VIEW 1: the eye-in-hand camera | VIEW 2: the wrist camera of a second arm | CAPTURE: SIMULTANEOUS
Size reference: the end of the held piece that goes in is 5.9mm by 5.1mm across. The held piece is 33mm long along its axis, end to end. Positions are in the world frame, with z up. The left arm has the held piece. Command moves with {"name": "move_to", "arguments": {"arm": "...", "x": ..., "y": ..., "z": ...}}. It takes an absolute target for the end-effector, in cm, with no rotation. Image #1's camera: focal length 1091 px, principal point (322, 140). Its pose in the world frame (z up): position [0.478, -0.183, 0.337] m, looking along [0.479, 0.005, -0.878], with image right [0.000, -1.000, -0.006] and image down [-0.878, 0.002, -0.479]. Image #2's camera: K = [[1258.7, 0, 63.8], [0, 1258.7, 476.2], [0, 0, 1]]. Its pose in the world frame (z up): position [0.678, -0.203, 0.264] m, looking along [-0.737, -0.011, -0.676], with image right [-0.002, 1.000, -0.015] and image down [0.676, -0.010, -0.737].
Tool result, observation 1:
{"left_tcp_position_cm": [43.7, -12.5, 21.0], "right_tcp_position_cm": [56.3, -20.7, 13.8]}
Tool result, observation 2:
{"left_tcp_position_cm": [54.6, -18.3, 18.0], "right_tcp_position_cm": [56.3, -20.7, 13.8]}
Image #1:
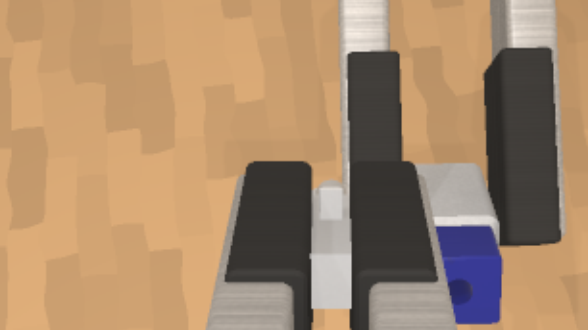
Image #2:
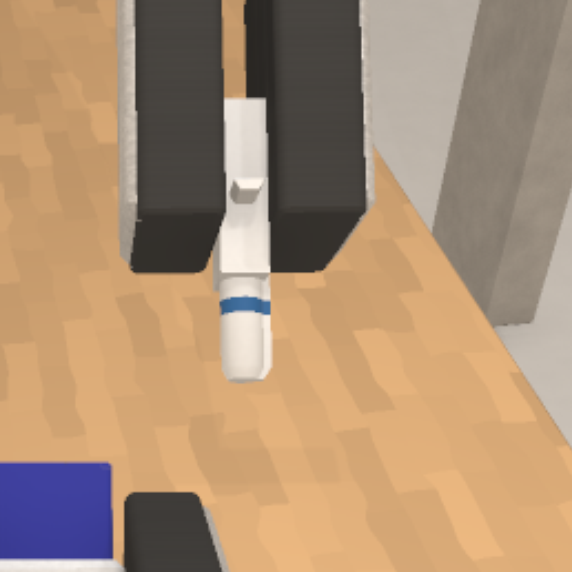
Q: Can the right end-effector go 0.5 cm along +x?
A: {"name": "move_to", "arguments": {"arm": "right", "x": 56.8, "y": -20.7, "z": 13.8}}
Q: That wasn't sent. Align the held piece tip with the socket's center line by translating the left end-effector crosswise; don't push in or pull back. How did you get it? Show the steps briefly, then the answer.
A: Now at [54.6, -18.3, 18.0]
Move by [-1.5, -2.3, -1.8]
x: 54.6 - 1.5 = 53.1
y: -18.3 - 2.3 = -20.6
z: 18.0 - 1.8 = 16.2
=> {"name": "move_to", "arguments": {"arm": "left", "x": 53.1, "y": -20.6, "z": 16.2}}
